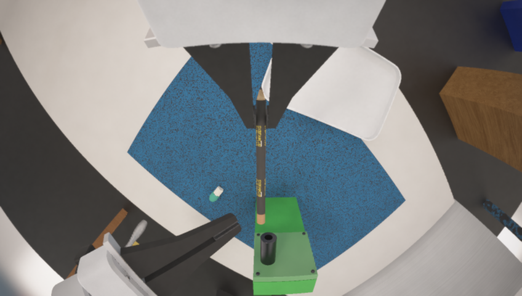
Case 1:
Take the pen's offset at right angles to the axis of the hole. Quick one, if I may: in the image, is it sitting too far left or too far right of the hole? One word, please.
left
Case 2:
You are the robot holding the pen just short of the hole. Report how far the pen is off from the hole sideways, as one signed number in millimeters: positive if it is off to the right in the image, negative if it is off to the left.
-8.5 mm
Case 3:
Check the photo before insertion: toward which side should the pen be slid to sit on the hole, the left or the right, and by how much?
The right, 8.5 mm
